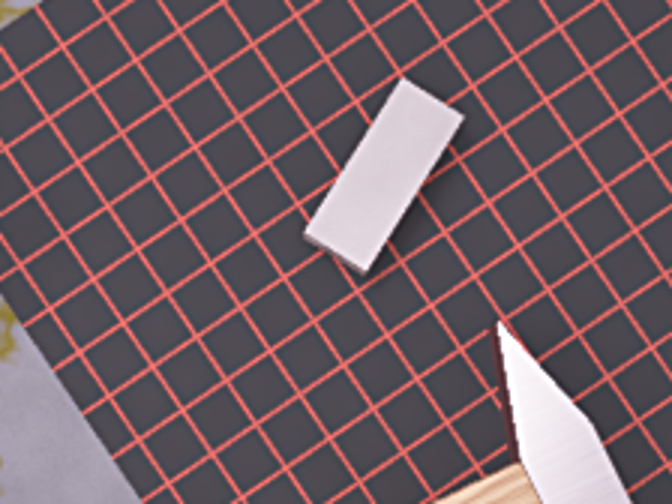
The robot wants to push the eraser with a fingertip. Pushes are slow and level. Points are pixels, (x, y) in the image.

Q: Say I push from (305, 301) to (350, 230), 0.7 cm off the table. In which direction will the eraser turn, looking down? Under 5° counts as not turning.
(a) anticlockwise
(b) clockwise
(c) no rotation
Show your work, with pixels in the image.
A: In the image, it goes mostly up.
The center of mass is at (382, 177).
The push's line passes through the center of mass.
Pushing up, through the center of mass, slides it with almost no turn.
Answer: c
